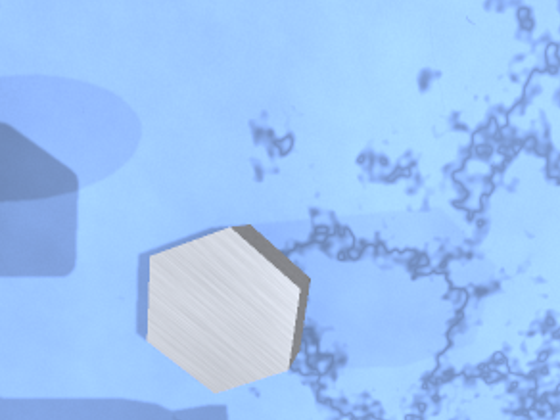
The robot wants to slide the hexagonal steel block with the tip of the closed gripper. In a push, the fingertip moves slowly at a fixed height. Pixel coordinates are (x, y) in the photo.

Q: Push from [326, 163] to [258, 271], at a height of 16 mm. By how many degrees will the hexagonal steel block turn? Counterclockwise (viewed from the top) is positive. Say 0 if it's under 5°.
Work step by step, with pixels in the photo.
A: In the photo, it goes mostly down.
The center of mass is at [232, 308].
The push's line passes through the center of mass.
Pushing down, through the center of mass, slides it with almost no turn.
Answer: 0
